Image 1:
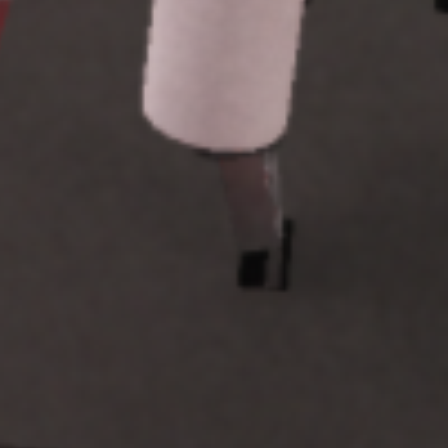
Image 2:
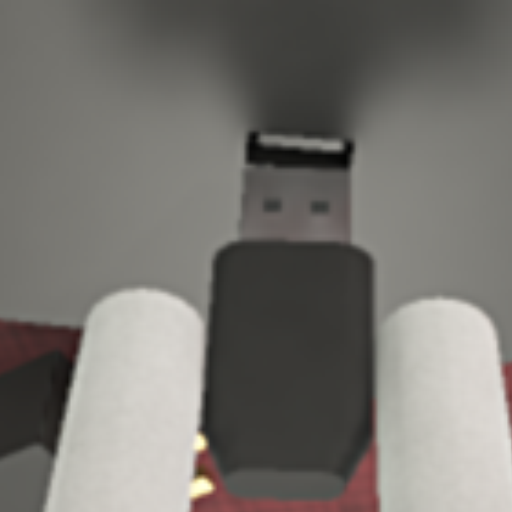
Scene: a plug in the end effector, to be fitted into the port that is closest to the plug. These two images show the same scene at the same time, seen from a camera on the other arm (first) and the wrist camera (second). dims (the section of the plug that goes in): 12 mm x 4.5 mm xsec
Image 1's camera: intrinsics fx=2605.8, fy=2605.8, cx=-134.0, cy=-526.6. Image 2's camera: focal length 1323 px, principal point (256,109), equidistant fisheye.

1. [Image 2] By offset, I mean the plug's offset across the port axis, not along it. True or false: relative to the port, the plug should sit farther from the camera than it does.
False
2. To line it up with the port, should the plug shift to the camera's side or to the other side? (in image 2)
the camera's side
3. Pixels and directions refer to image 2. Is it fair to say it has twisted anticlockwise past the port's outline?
Yes
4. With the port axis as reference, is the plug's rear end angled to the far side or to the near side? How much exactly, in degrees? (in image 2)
far side, 11.4 deg
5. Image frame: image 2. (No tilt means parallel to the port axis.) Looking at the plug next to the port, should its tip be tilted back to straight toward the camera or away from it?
Its tip should be tilted back away from the camera.
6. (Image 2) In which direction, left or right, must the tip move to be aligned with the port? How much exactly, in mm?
right, 0.1 mm
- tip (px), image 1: (259,216)
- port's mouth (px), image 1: (265,252)
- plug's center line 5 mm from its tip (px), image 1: (250,173)
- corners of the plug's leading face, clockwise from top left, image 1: (236,185), (280,179), (283,249), (237,254)
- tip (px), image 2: (297,179)
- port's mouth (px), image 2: (299,152)
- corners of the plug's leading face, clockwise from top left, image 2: (244,165), (351,168), (349,193), (244,190)
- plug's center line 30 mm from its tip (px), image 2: (288,412)
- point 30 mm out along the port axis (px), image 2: (293,342)
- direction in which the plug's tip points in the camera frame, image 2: [0.05, -0.74, 0.67]
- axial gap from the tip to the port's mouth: 4.0 mm
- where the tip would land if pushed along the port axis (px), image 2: (298,157)
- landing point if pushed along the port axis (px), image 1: (258,251)
